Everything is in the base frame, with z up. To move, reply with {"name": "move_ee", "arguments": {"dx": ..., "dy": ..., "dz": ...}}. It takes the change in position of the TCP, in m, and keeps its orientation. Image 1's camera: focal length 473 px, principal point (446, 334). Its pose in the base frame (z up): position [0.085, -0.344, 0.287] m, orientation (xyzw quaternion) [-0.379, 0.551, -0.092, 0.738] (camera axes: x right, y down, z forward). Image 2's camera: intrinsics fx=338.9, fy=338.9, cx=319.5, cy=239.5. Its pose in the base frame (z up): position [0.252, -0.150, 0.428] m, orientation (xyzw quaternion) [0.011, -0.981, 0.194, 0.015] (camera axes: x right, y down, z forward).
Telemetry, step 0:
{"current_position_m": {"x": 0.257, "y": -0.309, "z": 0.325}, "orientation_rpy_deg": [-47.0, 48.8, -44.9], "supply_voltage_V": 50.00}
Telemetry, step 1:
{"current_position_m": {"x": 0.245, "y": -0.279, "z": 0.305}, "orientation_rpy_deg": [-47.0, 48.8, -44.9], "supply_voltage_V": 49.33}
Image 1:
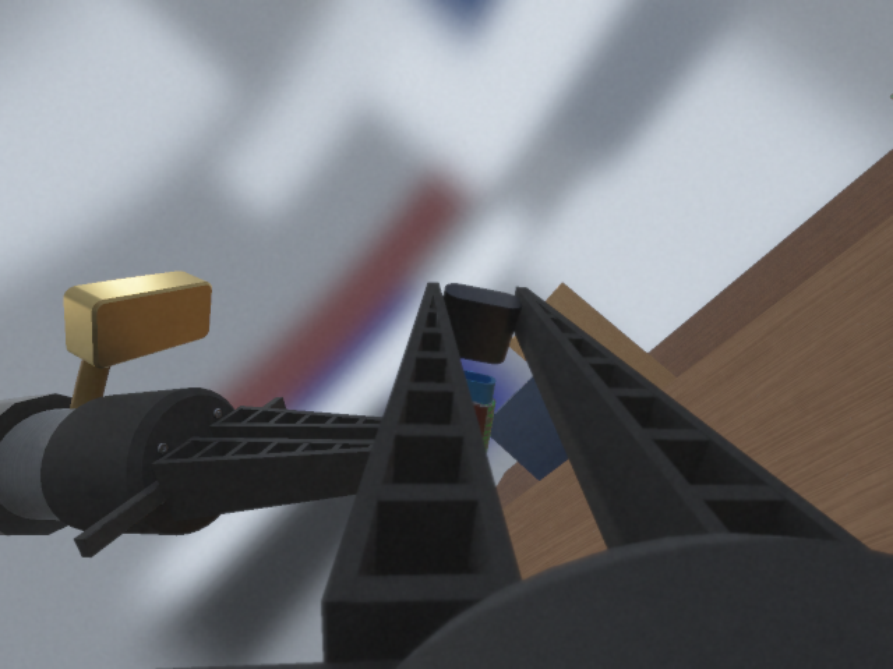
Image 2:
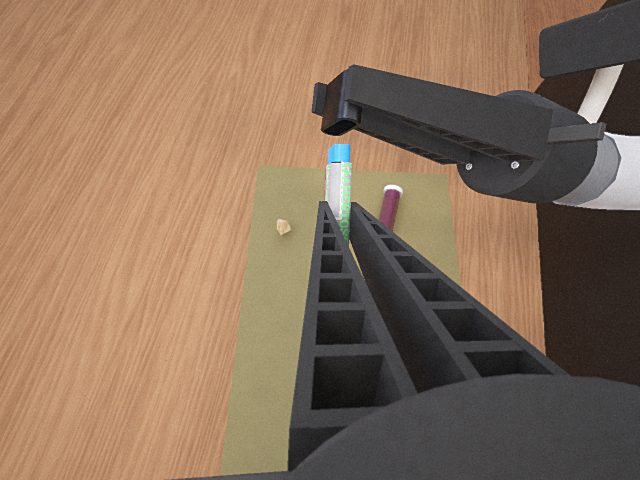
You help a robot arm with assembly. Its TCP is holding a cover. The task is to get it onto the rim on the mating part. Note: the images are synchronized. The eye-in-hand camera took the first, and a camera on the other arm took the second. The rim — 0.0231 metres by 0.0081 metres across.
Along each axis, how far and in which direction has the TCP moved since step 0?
{"x": -0.012, "y": 0.030, "z": -0.020}
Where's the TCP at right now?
{"x": 0.245, "y": -0.279, "z": 0.305}
